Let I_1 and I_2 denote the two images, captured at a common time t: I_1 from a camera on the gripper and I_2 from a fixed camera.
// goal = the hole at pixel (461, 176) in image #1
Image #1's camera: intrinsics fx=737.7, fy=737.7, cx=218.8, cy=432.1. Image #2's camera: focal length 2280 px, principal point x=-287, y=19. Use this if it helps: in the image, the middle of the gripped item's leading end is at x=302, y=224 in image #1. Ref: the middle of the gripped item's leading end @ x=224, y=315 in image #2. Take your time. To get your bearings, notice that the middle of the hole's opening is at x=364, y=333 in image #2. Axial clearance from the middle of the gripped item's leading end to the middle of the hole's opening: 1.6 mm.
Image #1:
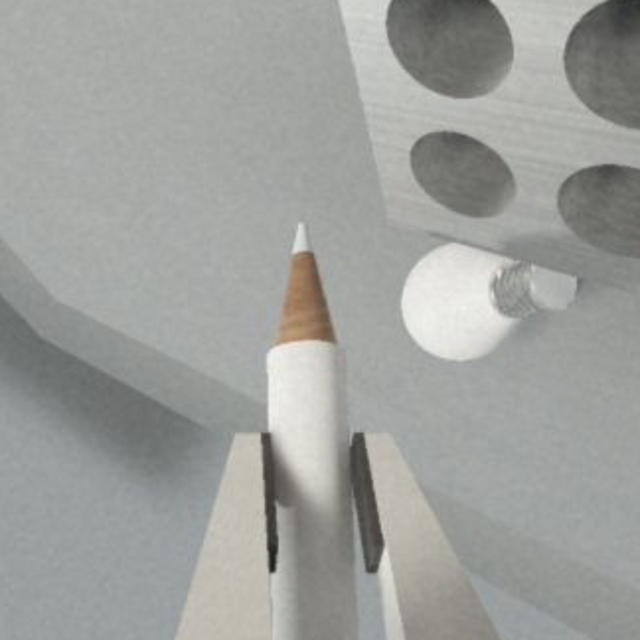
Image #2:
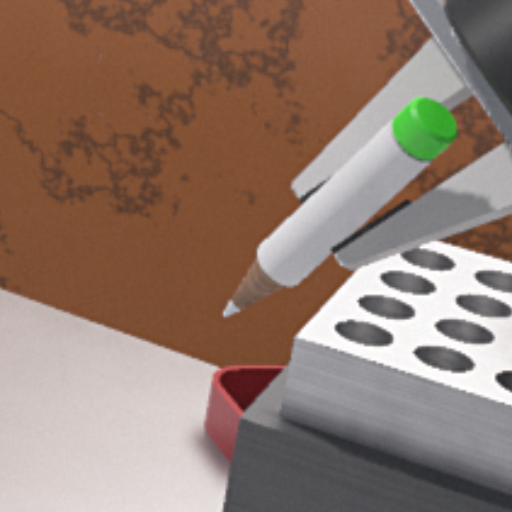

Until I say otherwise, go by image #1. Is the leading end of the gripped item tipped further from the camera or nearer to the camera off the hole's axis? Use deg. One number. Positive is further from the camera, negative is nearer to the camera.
7
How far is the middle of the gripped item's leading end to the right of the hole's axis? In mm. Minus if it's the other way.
-16.0
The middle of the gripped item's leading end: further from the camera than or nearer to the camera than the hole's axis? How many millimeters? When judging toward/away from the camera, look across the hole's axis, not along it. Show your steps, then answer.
Image #1: leading end at x=302, y=224, hole at x=461, y=176
Image #2: leading end at x=224, y=315, hole at x=364, y=333
Let g be the gap along the axis, d the offset away from image #1's camera, and s the offset to the right in image #1
s ≈ -16.0 mm
In image #1 it looks 20.5 mm out along the axis: 0.81 g + 0.59 d + 0.05 s = 20.5
In image #2 it looks -3.6 mm out along the axis: 0.92 g - 0.28 d - 0.28 s = -3.6
Solving: g = 1.6 mm, d = 34.0 mm
So: 34.0 mm further
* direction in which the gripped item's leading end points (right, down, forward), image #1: [0.00, -0.97, 0.25]
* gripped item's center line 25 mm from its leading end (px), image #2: x=279, y=264
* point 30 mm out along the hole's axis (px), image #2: x=386, y=228
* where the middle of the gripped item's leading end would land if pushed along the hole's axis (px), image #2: x=223, y=320
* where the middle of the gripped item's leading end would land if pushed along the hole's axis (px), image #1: x=307, y=218
